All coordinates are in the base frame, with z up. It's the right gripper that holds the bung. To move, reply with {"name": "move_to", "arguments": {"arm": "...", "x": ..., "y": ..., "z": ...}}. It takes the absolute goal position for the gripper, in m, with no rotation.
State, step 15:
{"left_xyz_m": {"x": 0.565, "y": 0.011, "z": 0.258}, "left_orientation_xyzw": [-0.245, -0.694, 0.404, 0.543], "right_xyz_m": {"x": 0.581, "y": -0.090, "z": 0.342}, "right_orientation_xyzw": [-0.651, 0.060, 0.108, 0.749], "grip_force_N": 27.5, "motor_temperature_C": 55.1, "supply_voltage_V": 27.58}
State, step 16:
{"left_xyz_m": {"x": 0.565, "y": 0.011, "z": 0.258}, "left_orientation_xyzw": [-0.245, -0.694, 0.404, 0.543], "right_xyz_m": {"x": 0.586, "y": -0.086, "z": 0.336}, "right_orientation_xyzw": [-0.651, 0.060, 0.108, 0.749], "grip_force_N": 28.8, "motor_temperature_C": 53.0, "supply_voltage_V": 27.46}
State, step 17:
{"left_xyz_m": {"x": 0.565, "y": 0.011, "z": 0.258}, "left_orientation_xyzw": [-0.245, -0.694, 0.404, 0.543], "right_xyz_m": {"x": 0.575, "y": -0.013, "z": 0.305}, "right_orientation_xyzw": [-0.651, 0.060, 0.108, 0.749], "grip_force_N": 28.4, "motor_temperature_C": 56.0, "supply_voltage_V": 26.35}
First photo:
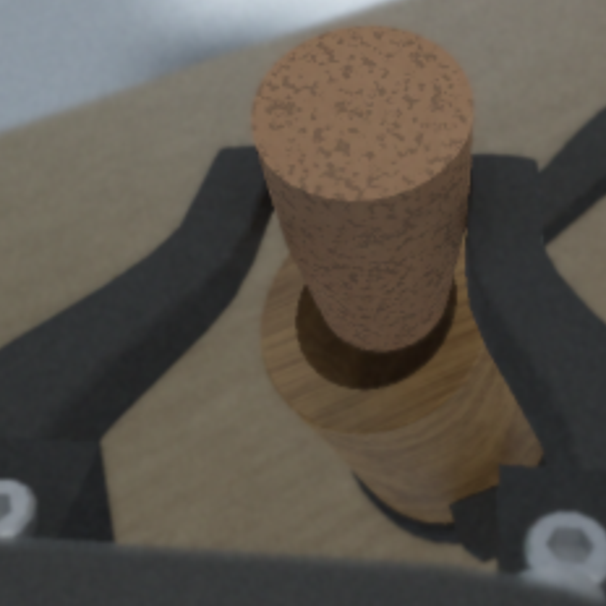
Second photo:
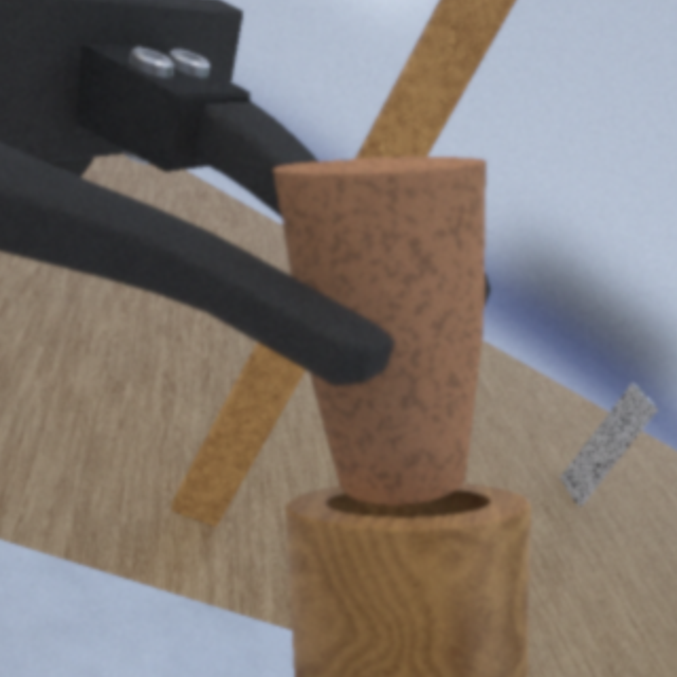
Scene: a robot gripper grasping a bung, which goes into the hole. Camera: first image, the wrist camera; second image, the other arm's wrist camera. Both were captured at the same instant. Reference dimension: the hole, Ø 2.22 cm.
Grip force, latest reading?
28.4 N
